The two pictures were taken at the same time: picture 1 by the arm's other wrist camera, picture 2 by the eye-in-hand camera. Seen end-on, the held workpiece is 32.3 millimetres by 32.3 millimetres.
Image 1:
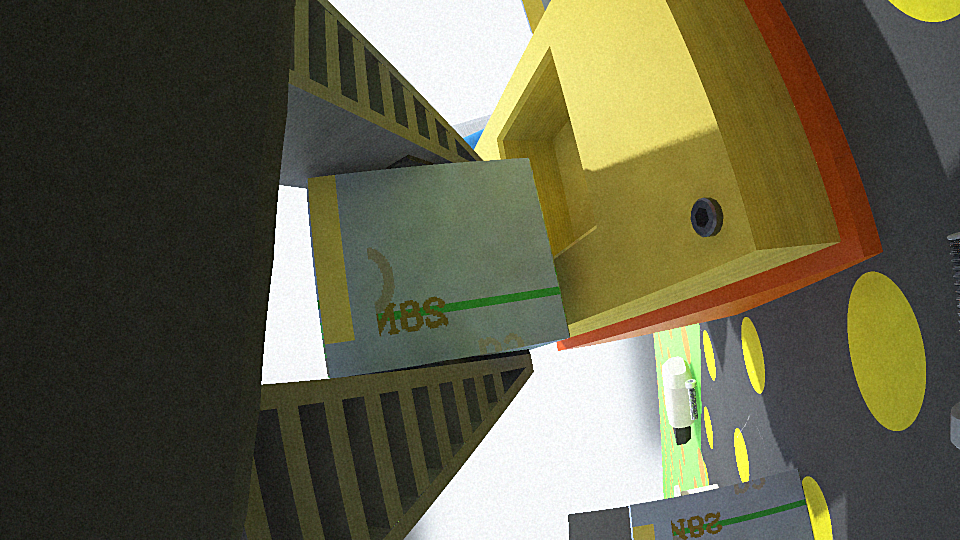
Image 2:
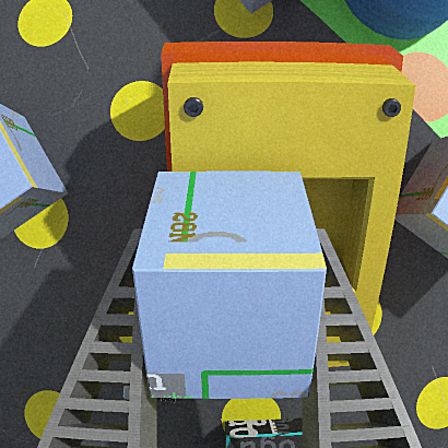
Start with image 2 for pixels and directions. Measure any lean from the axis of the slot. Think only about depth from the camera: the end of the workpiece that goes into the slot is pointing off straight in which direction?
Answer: Away from the camera

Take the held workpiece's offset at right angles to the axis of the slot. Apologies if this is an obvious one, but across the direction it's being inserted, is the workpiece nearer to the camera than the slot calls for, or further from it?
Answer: nearer

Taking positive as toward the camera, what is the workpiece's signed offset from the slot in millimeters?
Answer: +9 mm

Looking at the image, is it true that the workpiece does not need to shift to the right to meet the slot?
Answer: No

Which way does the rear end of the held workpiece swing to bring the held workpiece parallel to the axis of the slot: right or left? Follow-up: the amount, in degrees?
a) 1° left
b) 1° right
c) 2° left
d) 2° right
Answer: d

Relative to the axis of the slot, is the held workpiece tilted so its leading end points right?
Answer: Yes

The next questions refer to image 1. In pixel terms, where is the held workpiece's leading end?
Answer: [522, 267]

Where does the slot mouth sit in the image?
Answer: [536, 173]

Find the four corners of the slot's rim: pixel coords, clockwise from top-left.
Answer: [549, 53], [592, 224], [523, 275], [498, 140]

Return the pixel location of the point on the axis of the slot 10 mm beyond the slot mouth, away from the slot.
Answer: [488, 174]

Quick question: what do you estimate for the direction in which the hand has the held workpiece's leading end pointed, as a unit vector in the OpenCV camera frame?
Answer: [0.96, -0.13, 0.25]

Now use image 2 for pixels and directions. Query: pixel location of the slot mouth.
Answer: [297, 240]

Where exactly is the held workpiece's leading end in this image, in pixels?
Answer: [229, 231]

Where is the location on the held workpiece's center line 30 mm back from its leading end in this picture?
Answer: [229, 311]

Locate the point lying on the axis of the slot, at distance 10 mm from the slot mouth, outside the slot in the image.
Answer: [303, 263]

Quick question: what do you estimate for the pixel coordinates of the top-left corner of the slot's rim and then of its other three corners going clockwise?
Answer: [231, 182], [370, 180], [353, 289], [231, 293]

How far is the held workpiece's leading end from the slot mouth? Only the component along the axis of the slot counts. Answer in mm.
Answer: 4 mm

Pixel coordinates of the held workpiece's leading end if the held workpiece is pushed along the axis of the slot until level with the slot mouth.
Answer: [228, 222]

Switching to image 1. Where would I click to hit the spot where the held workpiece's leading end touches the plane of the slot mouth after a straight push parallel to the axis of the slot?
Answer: [541, 265]
